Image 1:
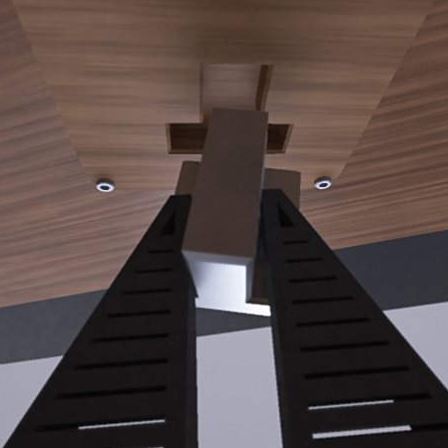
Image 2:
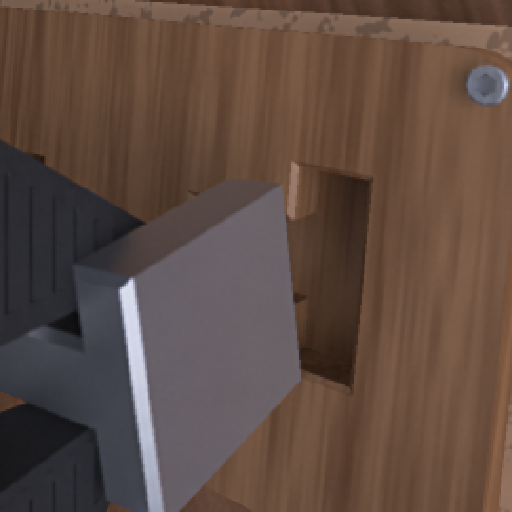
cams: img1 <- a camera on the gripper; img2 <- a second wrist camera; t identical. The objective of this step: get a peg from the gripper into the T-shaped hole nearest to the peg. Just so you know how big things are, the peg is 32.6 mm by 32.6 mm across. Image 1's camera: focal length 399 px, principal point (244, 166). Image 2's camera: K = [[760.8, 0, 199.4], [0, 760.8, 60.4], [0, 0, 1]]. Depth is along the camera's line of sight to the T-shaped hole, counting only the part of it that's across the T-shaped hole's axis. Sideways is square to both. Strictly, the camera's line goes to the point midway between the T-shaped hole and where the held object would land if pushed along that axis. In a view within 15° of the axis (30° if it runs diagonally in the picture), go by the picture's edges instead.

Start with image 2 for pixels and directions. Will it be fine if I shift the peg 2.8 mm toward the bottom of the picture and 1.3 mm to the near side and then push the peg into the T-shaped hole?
Not yet. Tilt the peg's rear end 9 degrees toward the top of the picture and 6 degrees to the near side, pivoting on its leading end. Turn it 6 degrees clockwise, as seen from its rear end. Then make that move, and slide it straight in.

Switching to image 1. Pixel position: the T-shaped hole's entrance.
(231, 115)

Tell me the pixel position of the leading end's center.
(241, 148)

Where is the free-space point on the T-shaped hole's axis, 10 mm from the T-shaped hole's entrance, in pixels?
(233, 142)

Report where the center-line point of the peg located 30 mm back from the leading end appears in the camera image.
(225, 256)

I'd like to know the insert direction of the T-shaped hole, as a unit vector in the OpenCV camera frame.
[-0.07, -0.83, 0.56]

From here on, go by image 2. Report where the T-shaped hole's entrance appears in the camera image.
(265, 259)

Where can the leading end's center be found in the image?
(211, 263)

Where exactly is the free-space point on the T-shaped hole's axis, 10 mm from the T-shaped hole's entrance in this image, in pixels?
(235, 272)

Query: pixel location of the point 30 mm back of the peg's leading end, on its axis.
(88, 349)

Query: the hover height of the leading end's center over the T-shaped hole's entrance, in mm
14.0 mm

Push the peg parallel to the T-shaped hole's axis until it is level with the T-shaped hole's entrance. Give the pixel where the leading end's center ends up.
(254, 247)

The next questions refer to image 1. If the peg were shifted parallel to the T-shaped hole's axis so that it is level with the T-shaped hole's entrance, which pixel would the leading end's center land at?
(238, 109)

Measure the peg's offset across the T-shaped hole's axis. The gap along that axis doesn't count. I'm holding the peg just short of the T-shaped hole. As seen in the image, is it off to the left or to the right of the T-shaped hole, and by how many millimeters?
To the right, 2.0 mm

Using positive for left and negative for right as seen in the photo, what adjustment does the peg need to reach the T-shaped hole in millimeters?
+2.0 mm
